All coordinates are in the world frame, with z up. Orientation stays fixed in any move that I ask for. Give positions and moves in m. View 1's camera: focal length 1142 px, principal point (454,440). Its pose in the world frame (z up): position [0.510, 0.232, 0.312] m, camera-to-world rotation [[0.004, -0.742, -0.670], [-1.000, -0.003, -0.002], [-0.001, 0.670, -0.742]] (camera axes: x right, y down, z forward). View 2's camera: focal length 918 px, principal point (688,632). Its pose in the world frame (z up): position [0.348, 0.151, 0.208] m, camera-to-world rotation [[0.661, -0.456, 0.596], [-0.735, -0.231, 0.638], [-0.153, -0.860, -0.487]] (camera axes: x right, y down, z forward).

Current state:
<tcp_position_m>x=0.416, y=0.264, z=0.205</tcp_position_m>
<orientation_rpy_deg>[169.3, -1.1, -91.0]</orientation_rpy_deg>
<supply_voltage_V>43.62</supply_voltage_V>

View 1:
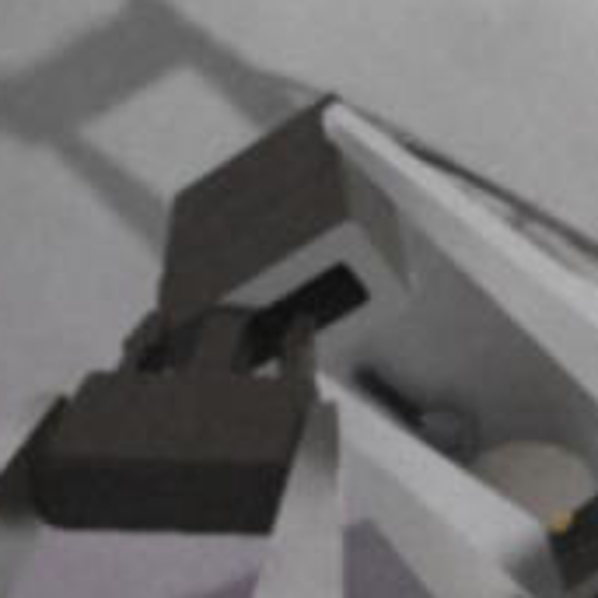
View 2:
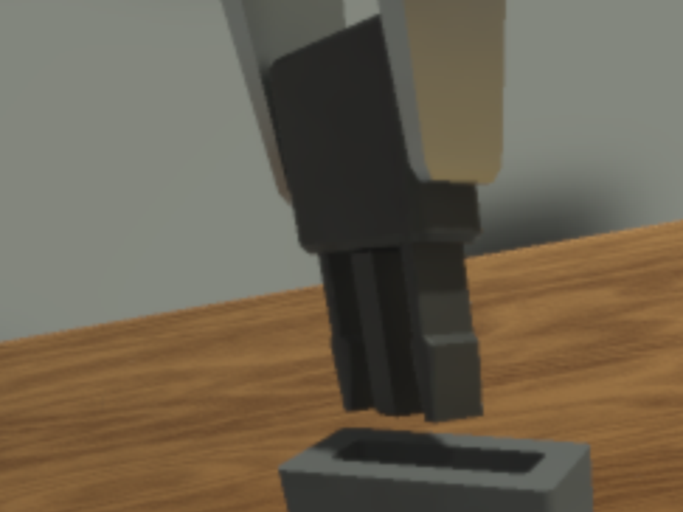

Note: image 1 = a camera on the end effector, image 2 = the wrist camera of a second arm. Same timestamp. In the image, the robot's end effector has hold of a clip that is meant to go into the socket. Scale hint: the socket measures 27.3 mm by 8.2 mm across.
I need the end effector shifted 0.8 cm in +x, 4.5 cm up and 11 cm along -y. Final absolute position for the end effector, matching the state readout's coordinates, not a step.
x=0.424, y=0.154, z=0.250
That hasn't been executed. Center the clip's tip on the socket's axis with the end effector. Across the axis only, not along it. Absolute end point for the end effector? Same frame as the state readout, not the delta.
x=0.415, y=0.257, z=0.204
